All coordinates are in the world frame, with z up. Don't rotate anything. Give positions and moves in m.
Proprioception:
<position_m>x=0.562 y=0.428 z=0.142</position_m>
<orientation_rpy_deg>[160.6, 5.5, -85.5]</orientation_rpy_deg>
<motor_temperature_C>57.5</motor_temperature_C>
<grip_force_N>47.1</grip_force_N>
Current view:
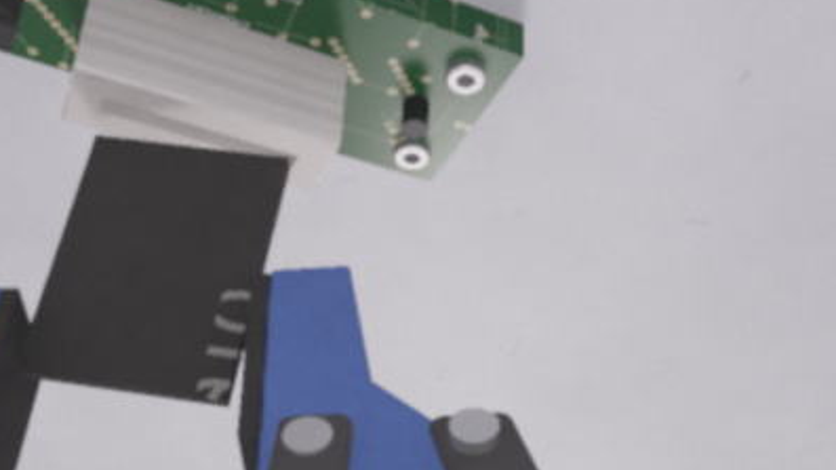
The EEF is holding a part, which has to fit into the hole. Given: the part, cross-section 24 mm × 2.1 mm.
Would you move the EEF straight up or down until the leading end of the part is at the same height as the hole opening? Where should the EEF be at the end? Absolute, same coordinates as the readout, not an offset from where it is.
x=0.562 y=0.428 z=0.139
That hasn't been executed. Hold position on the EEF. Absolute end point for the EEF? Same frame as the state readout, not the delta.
x=0.562 y=0.428 z=0.142
